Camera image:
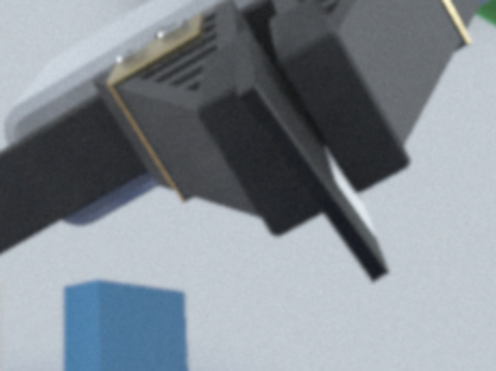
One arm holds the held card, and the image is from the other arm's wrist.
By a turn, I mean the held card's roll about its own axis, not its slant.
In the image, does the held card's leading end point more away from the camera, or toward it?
Toward

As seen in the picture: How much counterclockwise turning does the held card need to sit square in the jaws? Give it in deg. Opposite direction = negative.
-4

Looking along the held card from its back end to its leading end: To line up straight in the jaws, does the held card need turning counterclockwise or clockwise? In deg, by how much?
Counterclockwise, 4°
